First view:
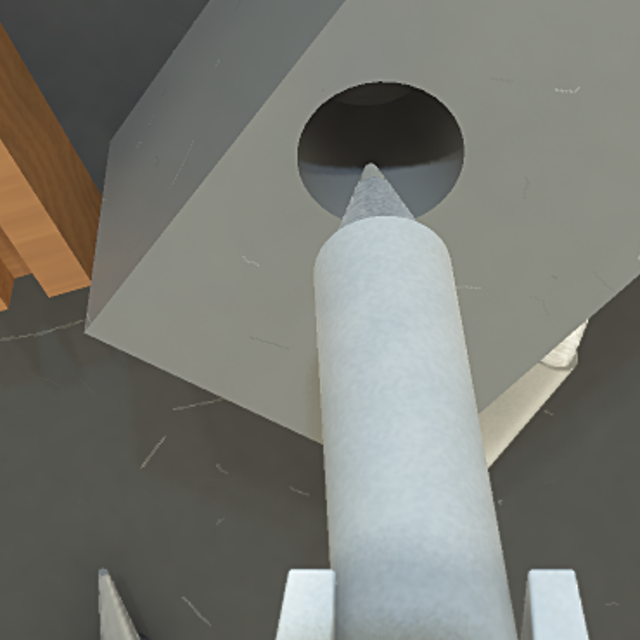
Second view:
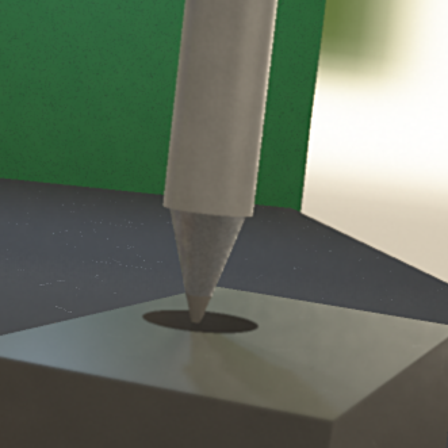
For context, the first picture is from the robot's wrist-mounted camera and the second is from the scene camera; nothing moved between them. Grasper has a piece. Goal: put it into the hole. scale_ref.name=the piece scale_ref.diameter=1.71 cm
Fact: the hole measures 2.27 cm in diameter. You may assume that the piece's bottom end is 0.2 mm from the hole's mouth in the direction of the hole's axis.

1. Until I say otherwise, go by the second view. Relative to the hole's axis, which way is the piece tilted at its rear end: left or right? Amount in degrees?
0°
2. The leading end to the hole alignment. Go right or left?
right
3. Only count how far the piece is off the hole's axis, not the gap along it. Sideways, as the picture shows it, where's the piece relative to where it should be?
Too far left
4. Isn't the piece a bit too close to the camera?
Yes
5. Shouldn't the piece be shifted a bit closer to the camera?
No
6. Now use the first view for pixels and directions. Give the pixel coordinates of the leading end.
[370, 169]
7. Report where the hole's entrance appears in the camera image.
[381, 157]
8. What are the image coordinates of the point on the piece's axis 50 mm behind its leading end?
[401, 437]
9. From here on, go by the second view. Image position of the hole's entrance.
[201, 321]
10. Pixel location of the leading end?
[195, 321]
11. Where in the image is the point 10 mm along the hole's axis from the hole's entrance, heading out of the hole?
[206, 271]
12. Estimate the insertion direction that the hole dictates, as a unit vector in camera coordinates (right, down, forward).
[-0.13, 0.99, 0.08]
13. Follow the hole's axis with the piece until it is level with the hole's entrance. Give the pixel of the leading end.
[195, 322]
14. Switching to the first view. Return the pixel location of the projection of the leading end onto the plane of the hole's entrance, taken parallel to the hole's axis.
[370, 168]
